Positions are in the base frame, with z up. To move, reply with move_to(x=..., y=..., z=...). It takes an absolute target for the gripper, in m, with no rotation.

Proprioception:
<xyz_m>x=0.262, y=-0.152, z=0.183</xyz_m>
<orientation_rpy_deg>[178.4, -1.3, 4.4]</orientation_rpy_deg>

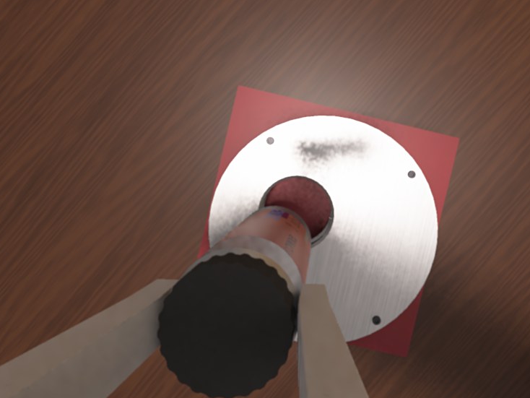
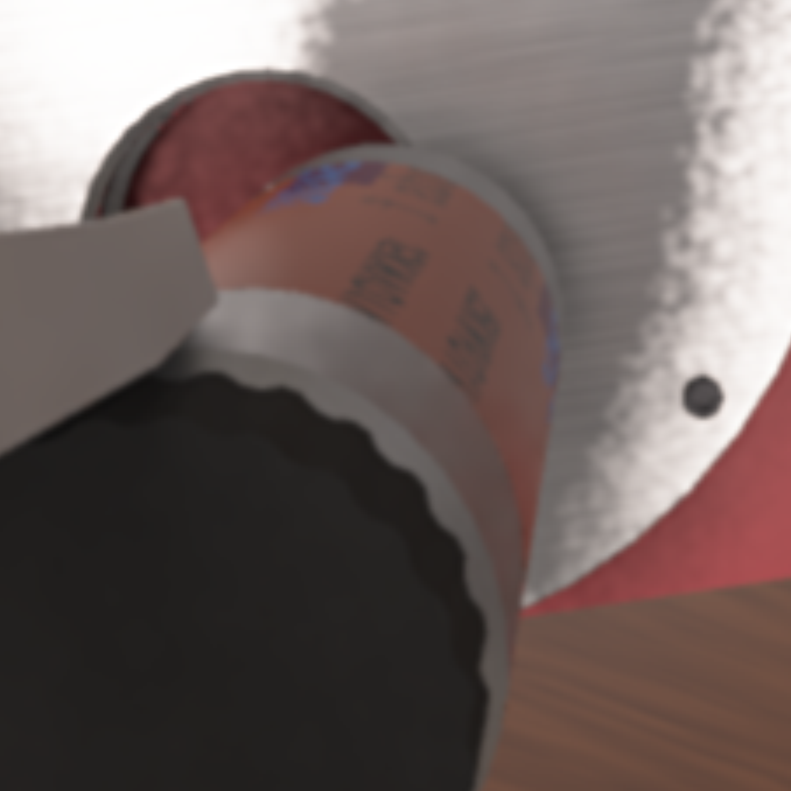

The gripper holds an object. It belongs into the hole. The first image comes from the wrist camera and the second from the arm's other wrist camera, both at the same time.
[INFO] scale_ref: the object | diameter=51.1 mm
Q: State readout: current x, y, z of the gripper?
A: x=0.262, y=-0.152, z=0.183
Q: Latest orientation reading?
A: [178.4, -1.3, 4.4]
